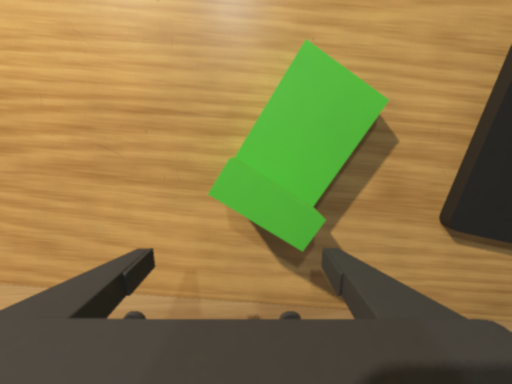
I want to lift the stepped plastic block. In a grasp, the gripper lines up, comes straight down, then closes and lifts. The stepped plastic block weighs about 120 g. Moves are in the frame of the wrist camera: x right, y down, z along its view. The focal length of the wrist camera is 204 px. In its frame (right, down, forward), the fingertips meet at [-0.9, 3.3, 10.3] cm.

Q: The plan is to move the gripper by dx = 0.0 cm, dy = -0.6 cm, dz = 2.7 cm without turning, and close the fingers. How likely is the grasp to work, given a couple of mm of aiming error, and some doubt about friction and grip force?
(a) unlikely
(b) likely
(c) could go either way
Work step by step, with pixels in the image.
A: Open fingertips: [176, 234] and [308, 234]
Their height above the table: 2.4 cm
Way in: clear.
The fingers overlap it by 1.8 cm from their tips.
They only catch its edge, so the first finger pushes it aside.
Answer: a
